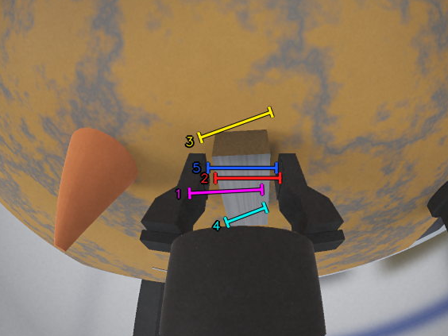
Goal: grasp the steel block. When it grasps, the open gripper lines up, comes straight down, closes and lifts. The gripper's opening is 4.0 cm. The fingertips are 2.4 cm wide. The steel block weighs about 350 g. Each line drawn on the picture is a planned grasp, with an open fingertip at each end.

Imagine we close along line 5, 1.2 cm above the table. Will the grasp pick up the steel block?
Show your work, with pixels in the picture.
Open fingertips: (207, 167) and (276, 167)
Way in: clear.
The fingers overlap it by 0.8 cm from their tips.
Width at the pads: 3.0 cm
Once gripped, the pads press on it head-on.
Weight: about 350 g
Center of mass: (245, 186), 2.1 cm horizontally from the middle of where it's gripped
The pads can hold that.
Answer: Yes
